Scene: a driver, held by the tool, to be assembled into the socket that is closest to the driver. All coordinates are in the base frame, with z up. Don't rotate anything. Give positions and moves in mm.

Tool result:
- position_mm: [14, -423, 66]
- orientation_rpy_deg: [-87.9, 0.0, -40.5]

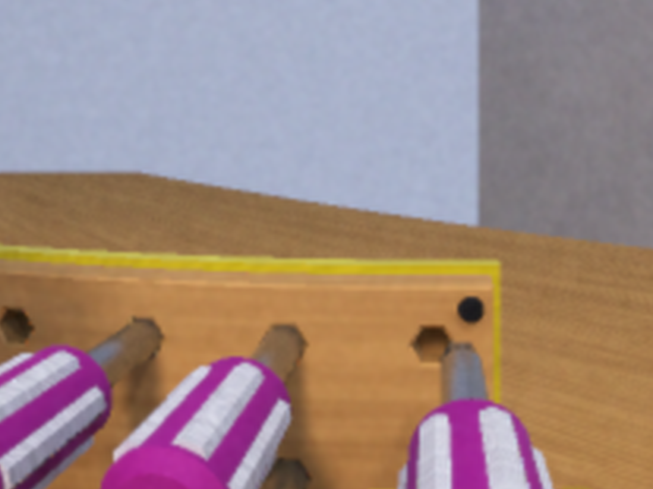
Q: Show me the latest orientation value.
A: [-87.9, 0.0, -40.5]
